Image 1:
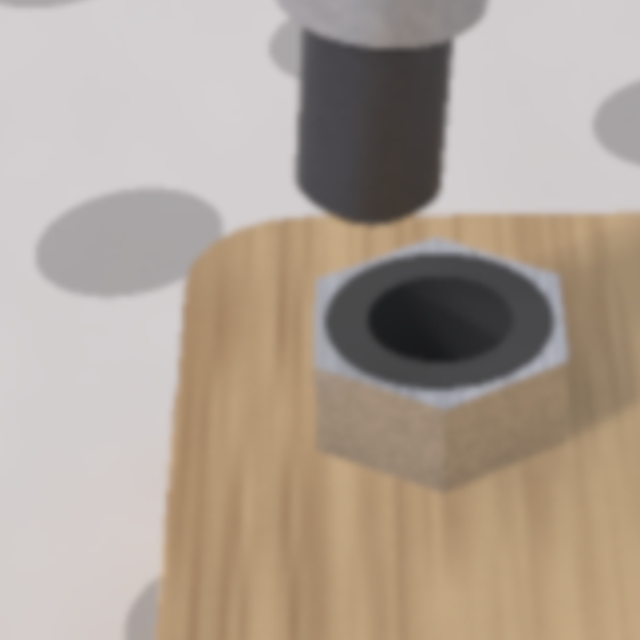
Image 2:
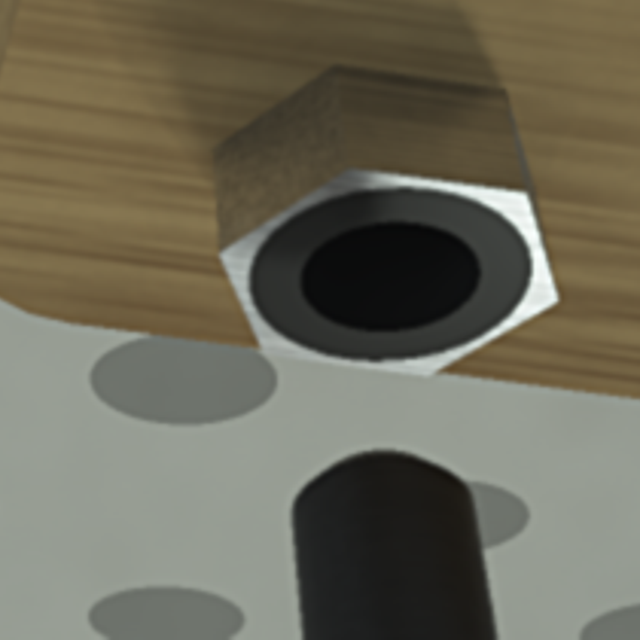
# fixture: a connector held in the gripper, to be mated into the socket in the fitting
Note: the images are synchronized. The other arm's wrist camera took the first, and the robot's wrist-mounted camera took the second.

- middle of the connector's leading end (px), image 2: (379, 489)
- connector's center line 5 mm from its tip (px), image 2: (392, 584)

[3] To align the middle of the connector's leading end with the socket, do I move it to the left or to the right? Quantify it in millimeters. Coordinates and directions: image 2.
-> 2 mm right

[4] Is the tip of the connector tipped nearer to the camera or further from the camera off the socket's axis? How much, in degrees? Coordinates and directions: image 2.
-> 4 deg further

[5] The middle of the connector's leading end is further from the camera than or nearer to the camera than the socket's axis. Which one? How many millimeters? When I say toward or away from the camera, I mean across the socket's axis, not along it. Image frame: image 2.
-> 4 mm further
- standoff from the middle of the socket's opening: 9 mm
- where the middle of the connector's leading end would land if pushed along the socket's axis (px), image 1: (369, 318)
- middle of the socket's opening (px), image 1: (440, 319)
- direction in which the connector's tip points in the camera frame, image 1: [-0.18, 0.81, 0.55]
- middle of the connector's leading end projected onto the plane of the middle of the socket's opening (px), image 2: (360, 327)
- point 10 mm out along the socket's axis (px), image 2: (414, 458)
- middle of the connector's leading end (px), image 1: (367, 197)
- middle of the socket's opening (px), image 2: (390, 277)
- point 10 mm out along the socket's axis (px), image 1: (440, 185)
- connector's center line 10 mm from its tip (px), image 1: (377, 53)

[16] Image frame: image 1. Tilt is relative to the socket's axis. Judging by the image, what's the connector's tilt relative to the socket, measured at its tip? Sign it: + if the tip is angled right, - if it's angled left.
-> -4°

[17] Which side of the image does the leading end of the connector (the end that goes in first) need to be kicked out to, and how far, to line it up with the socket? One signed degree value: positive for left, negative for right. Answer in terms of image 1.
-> -4°
